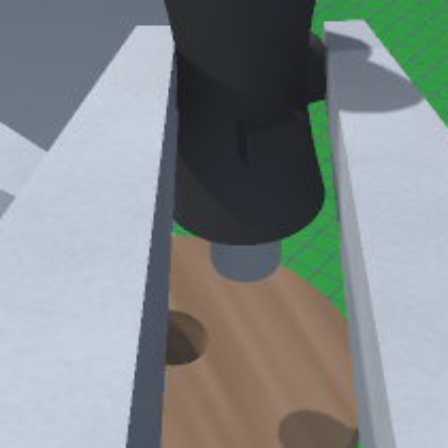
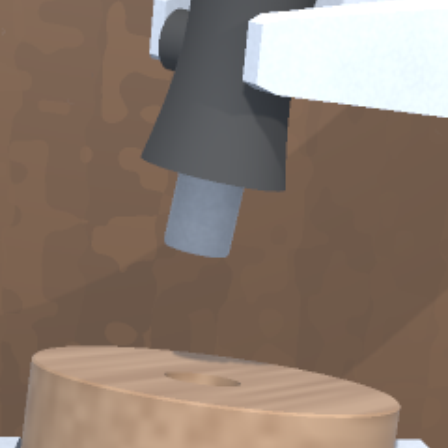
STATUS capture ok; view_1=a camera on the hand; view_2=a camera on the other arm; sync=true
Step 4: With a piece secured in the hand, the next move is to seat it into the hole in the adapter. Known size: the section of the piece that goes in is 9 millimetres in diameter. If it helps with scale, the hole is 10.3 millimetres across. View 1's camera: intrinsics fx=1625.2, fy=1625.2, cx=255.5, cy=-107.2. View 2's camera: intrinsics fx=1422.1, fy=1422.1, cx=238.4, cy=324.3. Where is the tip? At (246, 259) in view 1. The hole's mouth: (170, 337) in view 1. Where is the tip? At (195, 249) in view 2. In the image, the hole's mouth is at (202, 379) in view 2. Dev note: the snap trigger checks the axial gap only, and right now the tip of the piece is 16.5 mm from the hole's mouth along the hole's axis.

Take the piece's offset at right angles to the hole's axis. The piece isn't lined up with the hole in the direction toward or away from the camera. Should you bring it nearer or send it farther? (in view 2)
Nearer
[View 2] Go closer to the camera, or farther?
Closer.
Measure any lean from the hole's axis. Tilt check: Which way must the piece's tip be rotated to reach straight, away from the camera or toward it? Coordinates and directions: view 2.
The tip must be rotated 7° toward the camera.
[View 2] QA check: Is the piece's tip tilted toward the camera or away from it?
The tip is tilted 7° away from the camera.
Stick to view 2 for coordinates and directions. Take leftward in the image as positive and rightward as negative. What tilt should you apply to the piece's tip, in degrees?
-5°
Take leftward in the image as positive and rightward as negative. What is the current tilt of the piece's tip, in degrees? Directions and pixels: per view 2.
5°
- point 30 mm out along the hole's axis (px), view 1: (196, 155)
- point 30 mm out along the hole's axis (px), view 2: (232, 151)
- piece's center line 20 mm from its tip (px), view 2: (228, 104)
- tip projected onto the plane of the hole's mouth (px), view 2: (180, 368)
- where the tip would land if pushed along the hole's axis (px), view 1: (229, 356)
